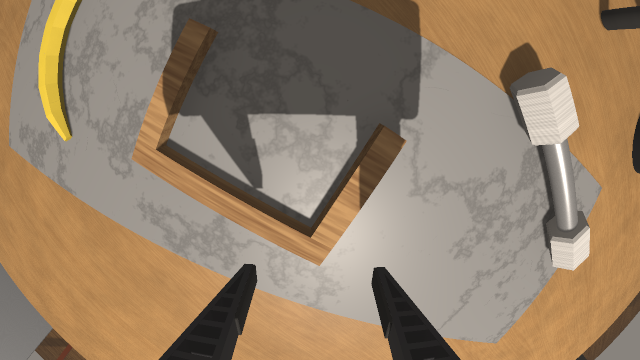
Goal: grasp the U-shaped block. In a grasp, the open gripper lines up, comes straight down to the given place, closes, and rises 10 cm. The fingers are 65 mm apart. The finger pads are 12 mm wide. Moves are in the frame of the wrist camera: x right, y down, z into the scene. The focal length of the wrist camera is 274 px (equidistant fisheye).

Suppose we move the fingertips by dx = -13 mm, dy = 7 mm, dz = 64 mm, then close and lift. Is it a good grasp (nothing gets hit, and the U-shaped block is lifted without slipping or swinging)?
No
